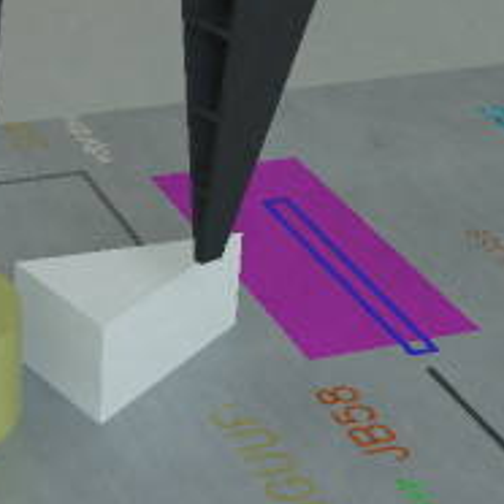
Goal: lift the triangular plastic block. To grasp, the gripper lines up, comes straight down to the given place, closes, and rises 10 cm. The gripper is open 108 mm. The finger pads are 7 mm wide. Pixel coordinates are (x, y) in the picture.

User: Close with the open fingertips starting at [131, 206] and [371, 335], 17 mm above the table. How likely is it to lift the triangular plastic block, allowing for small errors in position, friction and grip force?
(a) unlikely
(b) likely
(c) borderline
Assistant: c
